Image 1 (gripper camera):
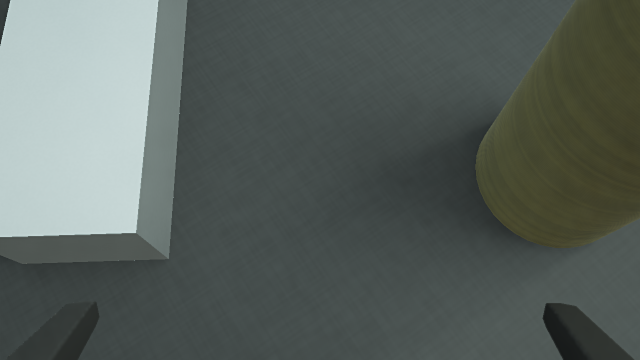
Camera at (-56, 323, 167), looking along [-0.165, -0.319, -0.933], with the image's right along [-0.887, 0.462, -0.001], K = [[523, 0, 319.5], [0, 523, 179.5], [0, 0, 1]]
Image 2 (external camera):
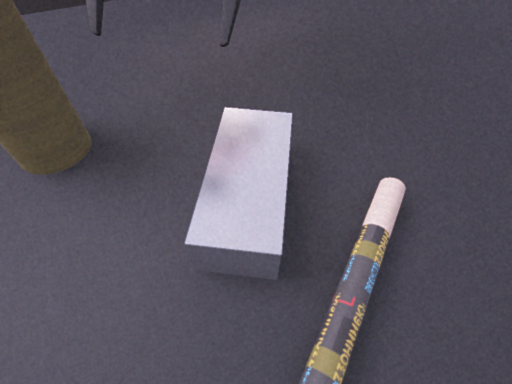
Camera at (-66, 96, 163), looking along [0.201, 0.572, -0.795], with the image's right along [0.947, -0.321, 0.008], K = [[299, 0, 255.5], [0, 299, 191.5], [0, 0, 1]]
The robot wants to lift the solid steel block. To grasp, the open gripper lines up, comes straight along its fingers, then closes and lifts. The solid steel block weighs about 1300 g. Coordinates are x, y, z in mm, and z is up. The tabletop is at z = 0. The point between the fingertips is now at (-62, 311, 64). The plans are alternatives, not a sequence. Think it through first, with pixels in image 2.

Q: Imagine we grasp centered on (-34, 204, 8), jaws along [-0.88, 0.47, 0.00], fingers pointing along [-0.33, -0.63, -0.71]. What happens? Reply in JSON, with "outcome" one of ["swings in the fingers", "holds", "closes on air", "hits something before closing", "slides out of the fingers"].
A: Open fingertips: (183, 190) and (314, 207)
Their height above the table: 8 mm
Way in: clear.
The fingers overlap it by 37 mm from their tips.
Width at the pads: 48 mm
Once gripped, the pads press on it head-on.
Weight: about 1300 g
Center of mass: (248, 184)
The pads can hold that.
Answer: {"outcome": "holds"}

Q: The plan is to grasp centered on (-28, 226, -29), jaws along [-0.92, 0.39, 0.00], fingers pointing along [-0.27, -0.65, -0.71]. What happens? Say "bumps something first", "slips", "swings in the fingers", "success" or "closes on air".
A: Open fingertips: (192, 199) and (301, 206)
Their height above the table: -29 mm
Way in: a finger hits the table at (308, 152).
Answer: bumps something first

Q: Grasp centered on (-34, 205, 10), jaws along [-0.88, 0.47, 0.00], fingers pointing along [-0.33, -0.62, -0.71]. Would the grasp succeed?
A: Open fingertips: (181, 186) and (313, 205)
Their height above the table: 10 mm
Way in: clear.
The fingers overlap it by 34 mm from their tips.
Width at the pads: 47 mm
Once gripped, the pads press on it head-on.
Weight: about 1300 g
Center of mass: (248, 184)
The pads can hold that.
Answer: Yes.
